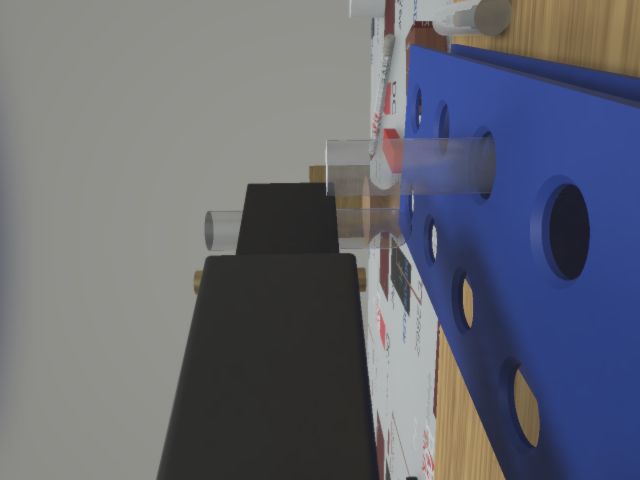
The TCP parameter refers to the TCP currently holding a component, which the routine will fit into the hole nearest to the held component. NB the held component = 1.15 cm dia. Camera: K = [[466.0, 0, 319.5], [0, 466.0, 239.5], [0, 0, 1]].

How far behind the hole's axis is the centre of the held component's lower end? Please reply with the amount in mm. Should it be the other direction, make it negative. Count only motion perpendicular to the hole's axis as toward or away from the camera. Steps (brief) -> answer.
Tip at (411, 228), hole at (429, 240)
Gap along the axis ≈ 6.8 mm
Pushed straight in, it lands at (434, 227)
Its miss has a component of 5.4 px toward the viewer
Scale that way ≈ 0.85 px/mm
Offset = 5.4 / 0.85 = 6.4 mm
=> -6.4
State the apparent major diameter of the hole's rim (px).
46 px
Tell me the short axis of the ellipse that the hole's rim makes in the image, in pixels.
11 px
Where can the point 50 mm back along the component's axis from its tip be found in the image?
(237, 230)
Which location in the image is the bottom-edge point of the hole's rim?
(430, 263)
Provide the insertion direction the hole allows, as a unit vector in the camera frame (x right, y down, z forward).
[1.00, -0.02, 0.01]
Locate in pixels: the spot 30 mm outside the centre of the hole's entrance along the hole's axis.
(330, 242)
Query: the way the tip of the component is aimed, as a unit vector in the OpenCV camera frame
[1.00, -0.01, 0.01]
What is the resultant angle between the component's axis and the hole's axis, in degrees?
0°
